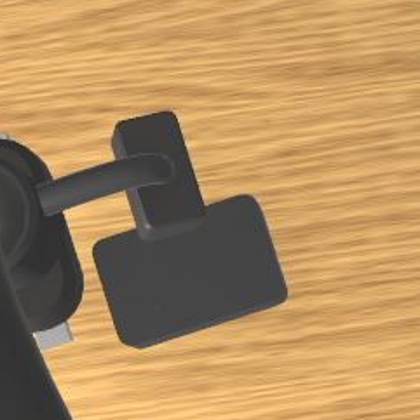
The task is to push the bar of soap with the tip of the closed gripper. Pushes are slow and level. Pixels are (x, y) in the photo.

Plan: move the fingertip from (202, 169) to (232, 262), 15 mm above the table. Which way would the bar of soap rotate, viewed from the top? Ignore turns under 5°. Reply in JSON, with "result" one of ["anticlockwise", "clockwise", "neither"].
{"result": "clockwise"}
